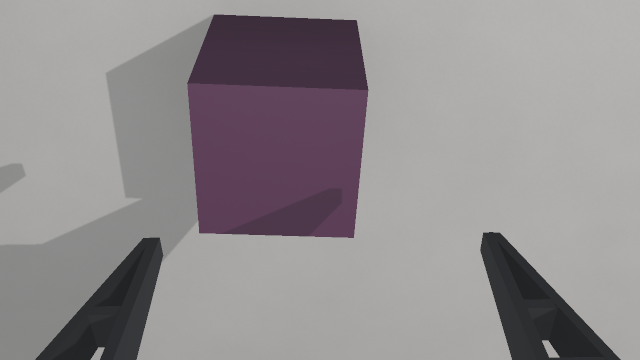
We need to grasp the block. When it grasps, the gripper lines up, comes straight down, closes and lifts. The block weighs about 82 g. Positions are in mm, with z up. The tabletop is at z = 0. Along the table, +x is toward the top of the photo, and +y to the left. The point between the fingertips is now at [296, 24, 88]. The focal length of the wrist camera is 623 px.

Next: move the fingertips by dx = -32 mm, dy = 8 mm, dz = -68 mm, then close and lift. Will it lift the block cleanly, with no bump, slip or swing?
Yes
